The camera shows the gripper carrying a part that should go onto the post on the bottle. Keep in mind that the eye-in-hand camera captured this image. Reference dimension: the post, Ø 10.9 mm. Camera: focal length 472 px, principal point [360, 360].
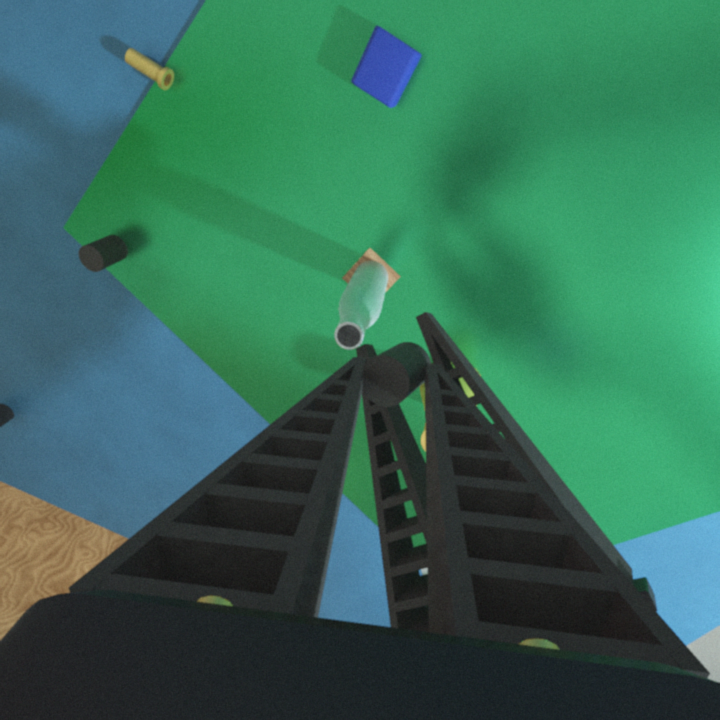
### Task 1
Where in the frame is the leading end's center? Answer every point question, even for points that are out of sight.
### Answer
[408, 364]
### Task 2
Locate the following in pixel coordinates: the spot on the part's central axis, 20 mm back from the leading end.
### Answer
[387, 378]
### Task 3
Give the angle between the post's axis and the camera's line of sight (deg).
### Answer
21°
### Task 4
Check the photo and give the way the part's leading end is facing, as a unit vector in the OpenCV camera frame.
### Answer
[0.42, -0.22, 0.88]
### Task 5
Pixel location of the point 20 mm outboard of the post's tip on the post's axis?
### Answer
[341, 356]
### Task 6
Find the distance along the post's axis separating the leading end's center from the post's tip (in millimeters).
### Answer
11.8 mm
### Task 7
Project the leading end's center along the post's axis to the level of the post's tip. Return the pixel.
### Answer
[409, 352]
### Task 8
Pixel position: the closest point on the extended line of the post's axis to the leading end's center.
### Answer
[344, 347]
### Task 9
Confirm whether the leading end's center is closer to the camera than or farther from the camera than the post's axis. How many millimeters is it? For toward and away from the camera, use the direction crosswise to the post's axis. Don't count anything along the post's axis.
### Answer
farther, 1.8 mm
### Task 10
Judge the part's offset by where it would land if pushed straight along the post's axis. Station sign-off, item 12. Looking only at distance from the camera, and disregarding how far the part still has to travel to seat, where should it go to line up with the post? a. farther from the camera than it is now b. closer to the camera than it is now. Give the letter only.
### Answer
b
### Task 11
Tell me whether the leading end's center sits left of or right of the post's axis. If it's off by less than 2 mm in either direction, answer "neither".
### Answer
right
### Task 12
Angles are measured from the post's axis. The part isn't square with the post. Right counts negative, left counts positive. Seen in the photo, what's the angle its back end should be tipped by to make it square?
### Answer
-20°
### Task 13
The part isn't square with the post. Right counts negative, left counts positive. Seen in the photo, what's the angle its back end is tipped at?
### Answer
20°
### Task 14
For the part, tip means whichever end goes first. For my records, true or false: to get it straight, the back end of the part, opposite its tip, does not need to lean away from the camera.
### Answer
False
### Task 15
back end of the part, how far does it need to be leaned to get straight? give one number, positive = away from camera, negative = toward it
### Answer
+5°
